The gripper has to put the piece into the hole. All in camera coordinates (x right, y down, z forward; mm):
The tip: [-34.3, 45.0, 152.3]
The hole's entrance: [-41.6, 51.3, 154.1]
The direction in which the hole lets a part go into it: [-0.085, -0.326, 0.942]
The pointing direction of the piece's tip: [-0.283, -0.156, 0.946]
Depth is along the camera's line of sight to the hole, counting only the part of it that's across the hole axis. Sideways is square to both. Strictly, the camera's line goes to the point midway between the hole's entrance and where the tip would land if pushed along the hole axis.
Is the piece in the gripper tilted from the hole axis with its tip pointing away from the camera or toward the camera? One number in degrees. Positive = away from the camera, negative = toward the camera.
12.3
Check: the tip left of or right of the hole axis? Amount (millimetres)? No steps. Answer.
Right, 5.3 mm
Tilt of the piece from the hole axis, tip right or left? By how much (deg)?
Left, 8.6°
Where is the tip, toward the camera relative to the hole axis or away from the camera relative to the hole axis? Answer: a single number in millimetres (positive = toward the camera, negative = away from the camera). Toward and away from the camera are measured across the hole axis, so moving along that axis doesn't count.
8.3
